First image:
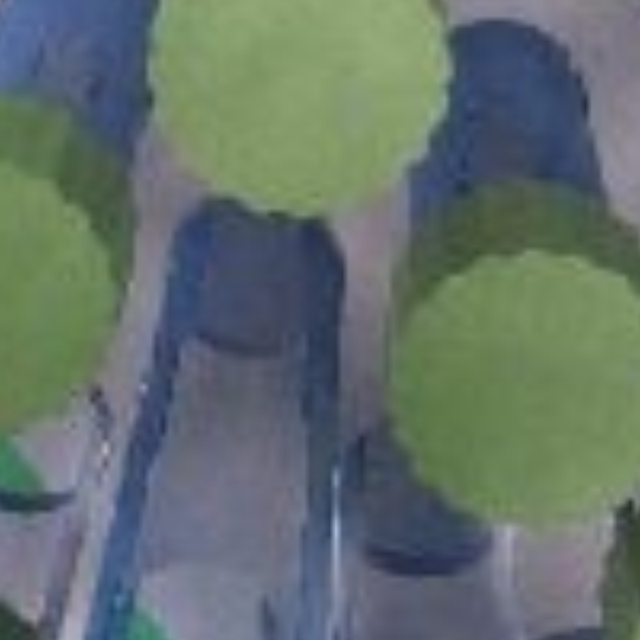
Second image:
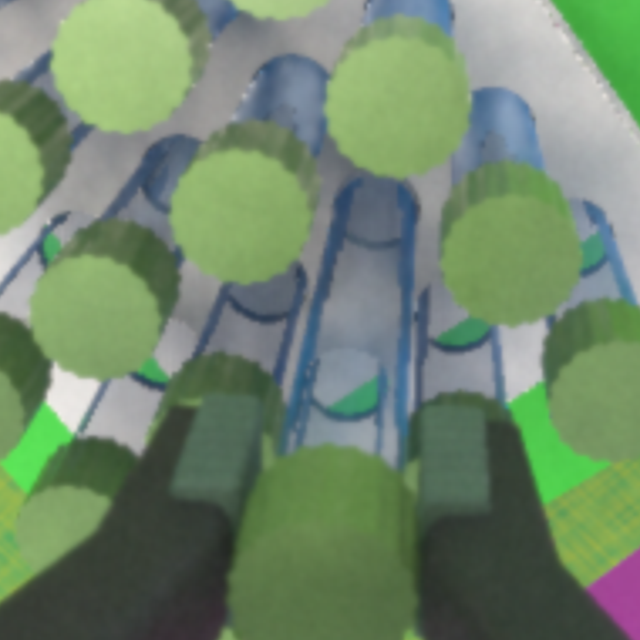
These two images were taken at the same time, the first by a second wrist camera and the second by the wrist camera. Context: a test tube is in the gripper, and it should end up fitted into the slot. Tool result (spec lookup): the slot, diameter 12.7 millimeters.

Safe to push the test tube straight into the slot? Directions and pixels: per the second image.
Yes. It's lined up and straight, so guide it straight in.
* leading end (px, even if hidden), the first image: (256, 275)
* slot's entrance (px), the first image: (255, 272)
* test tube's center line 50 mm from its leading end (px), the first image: (216, 569)
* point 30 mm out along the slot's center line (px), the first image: (234, 427)
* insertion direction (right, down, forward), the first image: [0.03, -0.25, 0.97]
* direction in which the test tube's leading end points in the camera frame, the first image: [0.03, -0.25, 0.97]
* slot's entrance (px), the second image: (376, 208)
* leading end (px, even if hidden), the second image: (375, 212)
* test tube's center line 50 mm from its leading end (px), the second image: (356, 349)
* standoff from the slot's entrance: 1.3 mm
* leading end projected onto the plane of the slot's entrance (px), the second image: (375, 209)
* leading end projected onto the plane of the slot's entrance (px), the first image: (257, 269)
